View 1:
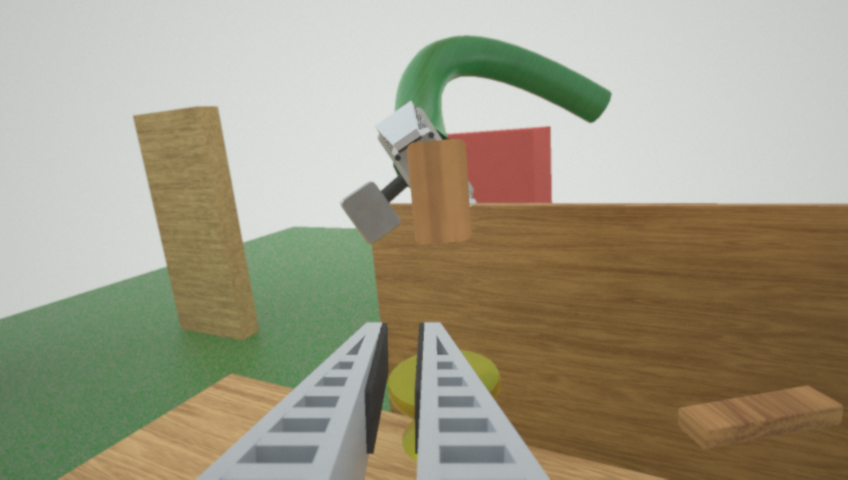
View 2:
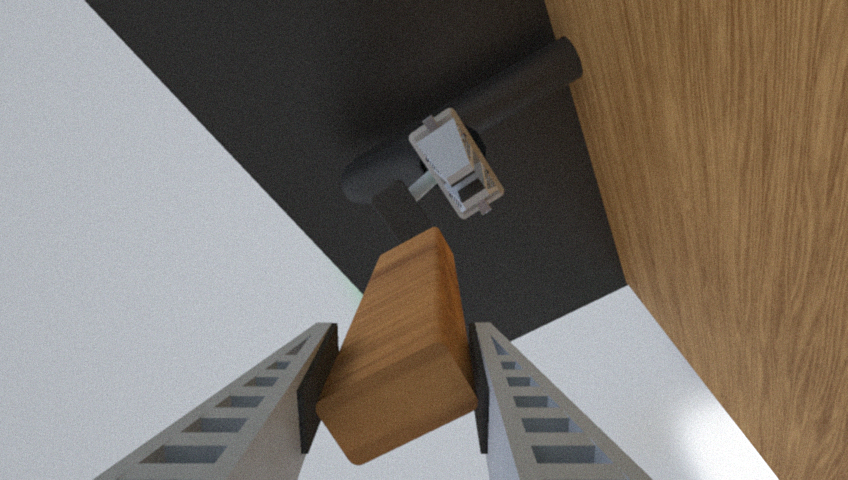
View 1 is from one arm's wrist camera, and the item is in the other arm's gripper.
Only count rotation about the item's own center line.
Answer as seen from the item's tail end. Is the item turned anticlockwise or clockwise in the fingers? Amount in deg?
28.8° anticlockwise
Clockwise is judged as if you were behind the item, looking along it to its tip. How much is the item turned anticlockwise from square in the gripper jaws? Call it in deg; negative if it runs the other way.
28.8
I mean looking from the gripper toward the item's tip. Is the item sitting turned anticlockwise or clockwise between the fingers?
Anticlockwise
